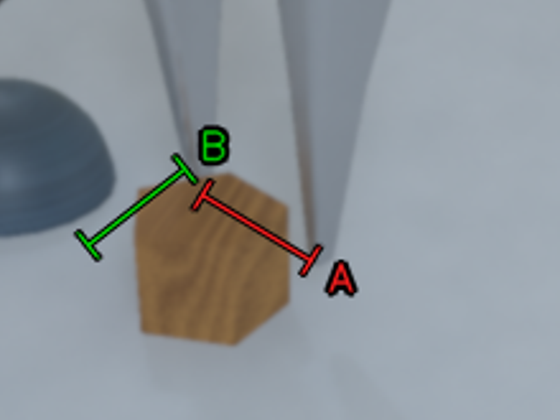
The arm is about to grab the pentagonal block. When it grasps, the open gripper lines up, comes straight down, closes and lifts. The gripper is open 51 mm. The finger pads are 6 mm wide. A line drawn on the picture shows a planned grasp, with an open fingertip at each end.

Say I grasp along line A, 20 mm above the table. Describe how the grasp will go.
It's held firmly, and lifts cleanly.
